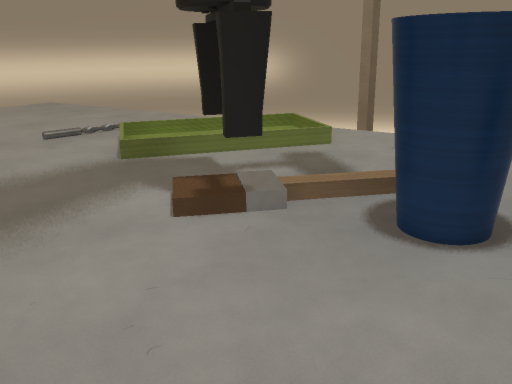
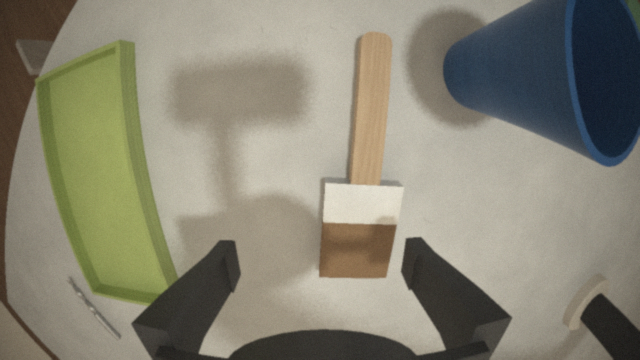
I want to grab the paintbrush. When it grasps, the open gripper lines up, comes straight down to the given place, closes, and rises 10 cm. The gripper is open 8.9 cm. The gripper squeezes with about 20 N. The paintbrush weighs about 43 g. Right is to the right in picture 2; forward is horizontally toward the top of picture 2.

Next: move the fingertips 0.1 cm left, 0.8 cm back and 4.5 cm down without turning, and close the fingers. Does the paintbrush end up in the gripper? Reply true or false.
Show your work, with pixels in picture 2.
Open fingertips: [254, 231] and [382, 230]
Their height above the table: 0.3 cm
Way in: a finger hits the paintbrush at [387, 222].
Answer: false

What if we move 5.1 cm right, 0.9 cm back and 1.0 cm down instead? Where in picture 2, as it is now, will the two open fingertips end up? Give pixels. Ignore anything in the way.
[331, 262] and [470, 252]

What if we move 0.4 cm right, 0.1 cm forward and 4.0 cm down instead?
[258, 223] and [392, 221]

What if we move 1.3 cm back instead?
[241, 276] and [399, 274]
